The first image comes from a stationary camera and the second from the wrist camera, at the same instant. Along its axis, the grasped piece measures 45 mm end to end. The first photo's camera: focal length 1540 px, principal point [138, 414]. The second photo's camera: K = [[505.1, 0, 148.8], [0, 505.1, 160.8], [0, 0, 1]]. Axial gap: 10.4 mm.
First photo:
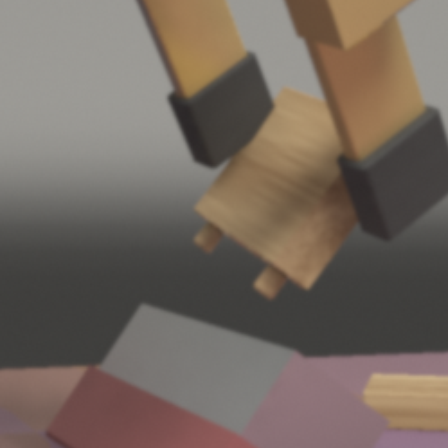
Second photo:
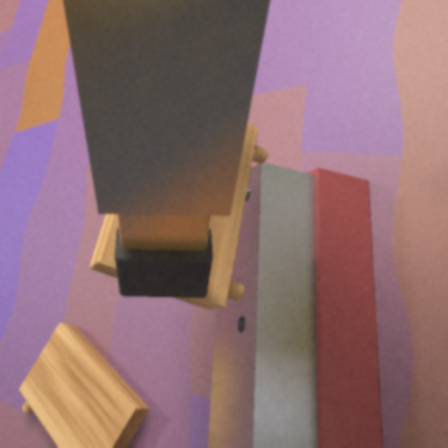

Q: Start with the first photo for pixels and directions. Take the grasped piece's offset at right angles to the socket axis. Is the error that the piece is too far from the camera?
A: No
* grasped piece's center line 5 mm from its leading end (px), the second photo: [239, 215]
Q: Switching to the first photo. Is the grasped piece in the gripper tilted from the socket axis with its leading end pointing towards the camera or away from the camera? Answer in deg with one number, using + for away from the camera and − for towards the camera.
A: 9
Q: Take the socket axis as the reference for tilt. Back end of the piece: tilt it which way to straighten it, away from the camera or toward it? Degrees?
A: Away from the camera, 9°
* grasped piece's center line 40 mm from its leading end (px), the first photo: [330, 133]
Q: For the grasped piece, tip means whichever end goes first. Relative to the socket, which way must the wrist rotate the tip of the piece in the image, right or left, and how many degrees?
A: Right, 3 degrees
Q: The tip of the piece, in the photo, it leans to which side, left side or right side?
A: left
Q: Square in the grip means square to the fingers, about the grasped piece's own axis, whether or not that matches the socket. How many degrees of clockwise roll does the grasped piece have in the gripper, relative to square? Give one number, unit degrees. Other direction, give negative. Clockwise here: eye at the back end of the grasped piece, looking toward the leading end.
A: 17
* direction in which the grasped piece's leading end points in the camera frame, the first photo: [-0.59, 0.80, 0.11]
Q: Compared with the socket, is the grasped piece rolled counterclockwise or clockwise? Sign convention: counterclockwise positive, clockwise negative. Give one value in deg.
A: 2
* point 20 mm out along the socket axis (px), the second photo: [193, 246]
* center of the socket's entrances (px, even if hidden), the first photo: [268, 355]
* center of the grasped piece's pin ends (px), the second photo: [253, 221]
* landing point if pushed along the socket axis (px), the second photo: [281, 227]
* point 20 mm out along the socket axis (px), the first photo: [312, 288]
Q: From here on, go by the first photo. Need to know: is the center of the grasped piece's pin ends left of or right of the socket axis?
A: left
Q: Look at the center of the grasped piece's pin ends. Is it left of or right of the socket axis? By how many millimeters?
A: left, 19.5 mm
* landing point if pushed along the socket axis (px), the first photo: [205, 305]
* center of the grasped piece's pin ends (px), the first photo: [229, 269]
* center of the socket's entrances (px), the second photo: [244, 256]
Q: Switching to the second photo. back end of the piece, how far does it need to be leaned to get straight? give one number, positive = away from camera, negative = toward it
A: -2°
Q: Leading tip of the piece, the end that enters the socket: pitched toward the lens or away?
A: Toward the lens
